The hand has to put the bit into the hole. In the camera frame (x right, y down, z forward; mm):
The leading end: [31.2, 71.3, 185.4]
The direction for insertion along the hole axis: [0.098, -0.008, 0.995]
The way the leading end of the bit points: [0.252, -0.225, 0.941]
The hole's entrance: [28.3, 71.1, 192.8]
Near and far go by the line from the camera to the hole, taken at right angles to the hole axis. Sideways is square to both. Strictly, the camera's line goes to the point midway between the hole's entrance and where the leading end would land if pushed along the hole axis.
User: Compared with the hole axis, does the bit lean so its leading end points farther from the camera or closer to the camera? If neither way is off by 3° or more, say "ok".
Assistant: Closer
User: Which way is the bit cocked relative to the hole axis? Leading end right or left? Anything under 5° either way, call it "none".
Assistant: Right
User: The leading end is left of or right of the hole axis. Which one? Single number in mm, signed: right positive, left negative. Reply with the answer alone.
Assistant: 3.5
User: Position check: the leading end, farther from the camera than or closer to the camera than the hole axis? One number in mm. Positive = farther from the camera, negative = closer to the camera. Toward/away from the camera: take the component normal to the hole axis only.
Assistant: 0.7
